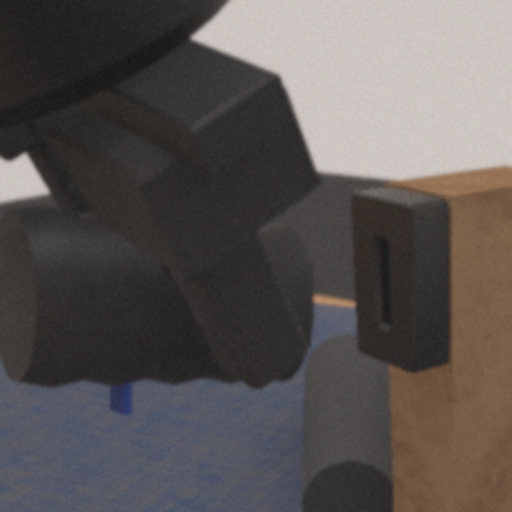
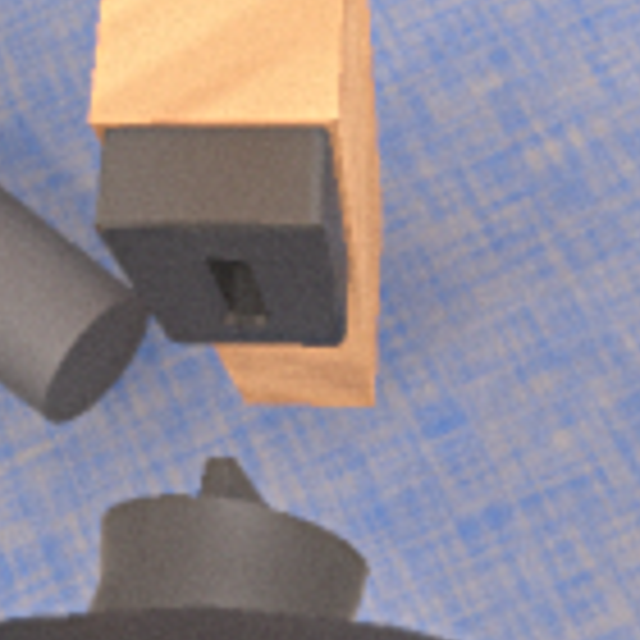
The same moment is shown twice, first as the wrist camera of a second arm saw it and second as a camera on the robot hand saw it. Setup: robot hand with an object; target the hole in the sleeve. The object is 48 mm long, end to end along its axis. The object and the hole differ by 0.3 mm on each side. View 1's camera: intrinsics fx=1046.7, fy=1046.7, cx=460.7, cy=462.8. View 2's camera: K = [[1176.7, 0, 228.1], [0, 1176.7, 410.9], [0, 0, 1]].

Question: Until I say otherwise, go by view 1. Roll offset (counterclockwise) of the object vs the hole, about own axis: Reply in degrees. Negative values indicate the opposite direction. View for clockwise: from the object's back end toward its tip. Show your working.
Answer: Across its tip, its midline runs from [307, 347] to [309, 261]
Matched to the hole, that would run from [304, 346] to [313, 262]
So it's rolled about 9° counterclockwise
=> 9
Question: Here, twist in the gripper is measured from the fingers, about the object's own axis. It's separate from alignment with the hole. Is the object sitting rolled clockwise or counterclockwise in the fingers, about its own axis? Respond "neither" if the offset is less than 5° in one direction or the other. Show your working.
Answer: Across its tip, its midline runs from [307, 347] to [309, 261]
Square in the fingers, that would run from [300, 343] to [316, 264]
So it's rolled about 18° counterclockwise
=> Counterclockwise
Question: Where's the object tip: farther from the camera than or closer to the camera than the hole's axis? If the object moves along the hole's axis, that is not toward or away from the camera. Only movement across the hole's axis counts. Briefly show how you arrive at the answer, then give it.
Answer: View 1: tip at [308, 304], hole at [382, 283]
View 2: tip at [244, 490], hole at [234, 295]
Let g be the gap along the axis, d the offset away from view 1's camera, and s the offset downward in view 1
s ≈ 0.9 mm
In view 1 it looks 13.0 mm out along the axis: 0.81 g + 0.58 d = 13.0
In view 2 it looks 2.0 mm across the axis (right is positive): -0.88 d + 0.47 s = 2.0
Solving: g = 17.3 mm, d = -1.8 mm
=> Closer
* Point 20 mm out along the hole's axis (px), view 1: [288, 303]
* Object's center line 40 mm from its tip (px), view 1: [72, 298]
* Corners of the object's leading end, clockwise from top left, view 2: [206, 456], [234, 457], [279, 521], [253, 520]
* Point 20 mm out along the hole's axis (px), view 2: [219, 521]
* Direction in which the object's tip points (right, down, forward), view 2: [0.15, -0.90, 0.41]
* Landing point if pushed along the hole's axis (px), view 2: [257, 296]
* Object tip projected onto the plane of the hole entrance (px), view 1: [388, 287]
